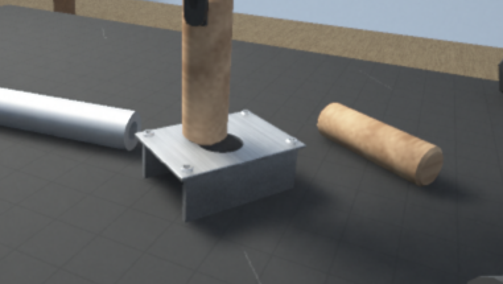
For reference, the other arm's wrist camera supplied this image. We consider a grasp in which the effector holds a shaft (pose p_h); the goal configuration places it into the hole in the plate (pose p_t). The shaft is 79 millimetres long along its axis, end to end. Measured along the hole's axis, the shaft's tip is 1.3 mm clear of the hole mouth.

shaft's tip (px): [204, 135]
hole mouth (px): [220, 142]
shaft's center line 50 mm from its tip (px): [206, 49]
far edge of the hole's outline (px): [220, 132]
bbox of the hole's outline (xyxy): [196, 132, 243, 152]
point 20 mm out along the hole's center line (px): [222, 107]
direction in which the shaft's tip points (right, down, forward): [-0.03, 0.91, 0.42]
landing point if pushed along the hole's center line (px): [204, 137]
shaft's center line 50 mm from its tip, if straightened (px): [208, 47]

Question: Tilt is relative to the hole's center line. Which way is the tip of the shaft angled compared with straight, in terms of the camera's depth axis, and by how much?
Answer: Away from the camera, 4.4°

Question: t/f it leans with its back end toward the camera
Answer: true

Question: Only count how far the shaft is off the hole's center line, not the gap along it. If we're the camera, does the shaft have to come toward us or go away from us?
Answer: toward us

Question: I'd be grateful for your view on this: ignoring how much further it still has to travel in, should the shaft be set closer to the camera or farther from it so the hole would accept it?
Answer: closer

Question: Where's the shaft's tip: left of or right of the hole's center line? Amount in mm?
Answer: left, 9 mm

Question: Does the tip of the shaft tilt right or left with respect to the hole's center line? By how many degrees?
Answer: right, 1.0°
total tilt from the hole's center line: 4.5°
